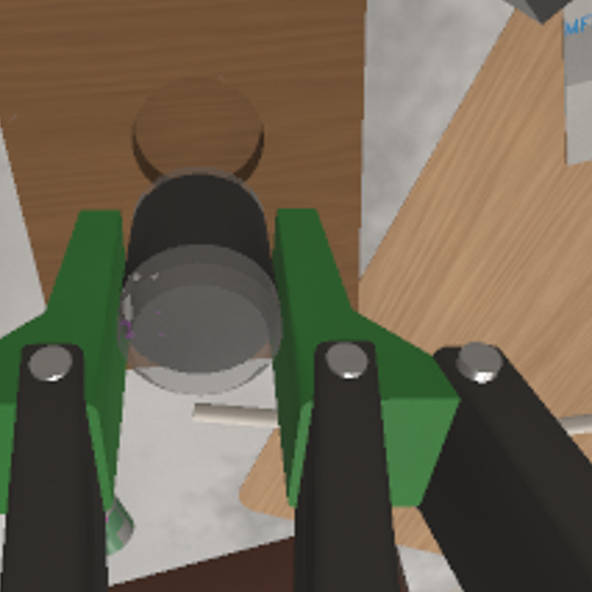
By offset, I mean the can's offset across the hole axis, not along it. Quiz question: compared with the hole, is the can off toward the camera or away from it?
Away from it

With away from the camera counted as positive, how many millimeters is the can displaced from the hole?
4.1 mm

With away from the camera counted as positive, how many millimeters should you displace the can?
-4.1 mm
